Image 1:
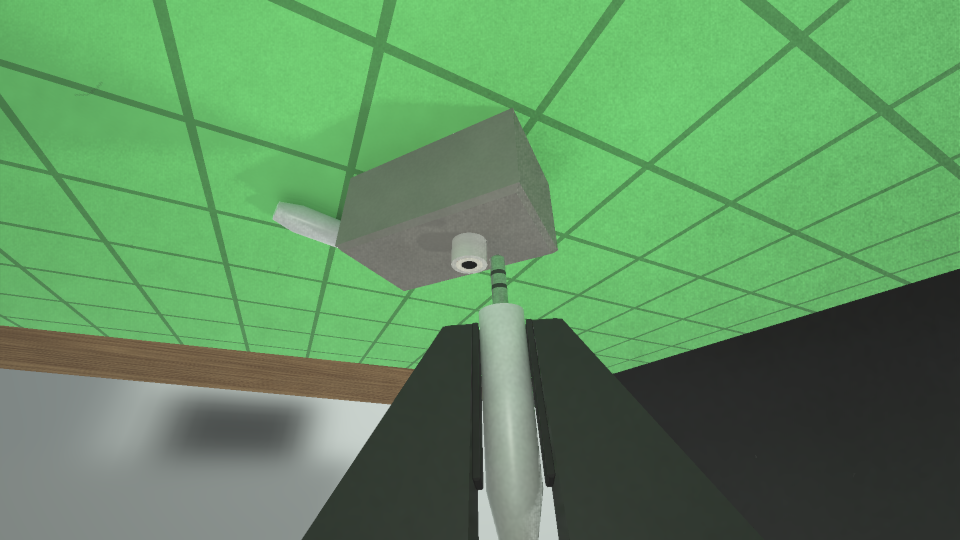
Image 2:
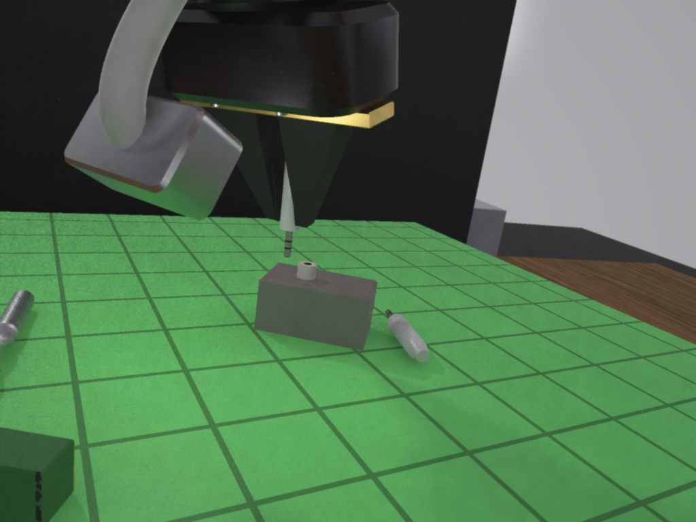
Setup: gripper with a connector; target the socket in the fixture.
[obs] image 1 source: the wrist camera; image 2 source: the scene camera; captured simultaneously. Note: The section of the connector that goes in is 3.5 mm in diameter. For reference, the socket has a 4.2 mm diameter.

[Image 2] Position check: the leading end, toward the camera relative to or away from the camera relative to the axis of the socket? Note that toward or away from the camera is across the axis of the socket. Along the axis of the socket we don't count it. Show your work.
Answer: Image 2: leading end at (287, 256), socket at (307, 263)
Image 1: leading end at (496, 257), socket at (469, 265)
Let g be the gap along the axis, d the offset away from image 2's camera, and s the offset to the right in image 2
s ≈ -10.5 mm
In image 2 it looks 2.1 mm out along the axis: 0.96 g + 0.29 d + 0.01 s = 2.1
In image 1 it looks 6.5 mm across the axis (right is positive): 0.64 d - 0.77 s = 6.5
Solving: g = 3.0 mm, d = -2.5 mm
So: Toward
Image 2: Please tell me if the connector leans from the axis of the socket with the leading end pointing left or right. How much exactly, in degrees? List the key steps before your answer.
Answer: Leading end at (287, 256)
20 mm back along its center line: (290, 216)
If it were straight, that would be at (291, 217)
The difference has a component of 1.1 px left
At about 2.1 px/mm, that's 1.1 / 2.1 = 0.5 mm
Its back end leans asin(0.5 / 20) = 1° that way, so its leading end points right
So: 1 degree right
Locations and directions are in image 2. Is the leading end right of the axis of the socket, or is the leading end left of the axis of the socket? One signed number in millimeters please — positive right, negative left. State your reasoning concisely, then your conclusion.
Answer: Leading end at (287, 256), socket at (307, 263)
Gap along the axis ≈ 2.9 mm
Pushed straight in, it lands at (286, 262)
Its miss has a component of 21.3 px left
Scale that way ≈ 2.04 px/mm
Offset = 21.3 / 2.04 = 10.4 mm
So: -10.4
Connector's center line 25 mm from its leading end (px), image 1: (505, 363)
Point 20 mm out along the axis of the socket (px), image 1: (468, 339)
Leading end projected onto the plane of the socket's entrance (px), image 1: (496, 246)
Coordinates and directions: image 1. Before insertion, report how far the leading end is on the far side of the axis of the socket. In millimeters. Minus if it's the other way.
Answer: -8.3
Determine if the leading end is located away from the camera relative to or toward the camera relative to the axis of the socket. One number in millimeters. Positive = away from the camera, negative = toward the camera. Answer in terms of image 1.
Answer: -8.3
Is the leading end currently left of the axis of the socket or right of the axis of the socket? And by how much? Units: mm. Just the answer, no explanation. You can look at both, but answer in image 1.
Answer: 6.9 mm right
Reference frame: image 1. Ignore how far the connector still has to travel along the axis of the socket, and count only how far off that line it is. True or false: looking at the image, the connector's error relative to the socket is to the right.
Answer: True
